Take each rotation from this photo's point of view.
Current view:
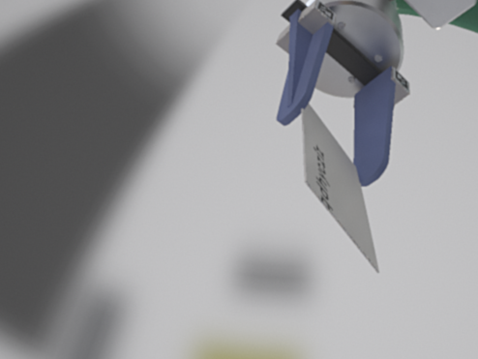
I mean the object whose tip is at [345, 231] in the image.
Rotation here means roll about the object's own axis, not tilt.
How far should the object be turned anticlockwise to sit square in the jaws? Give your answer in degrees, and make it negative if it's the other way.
14
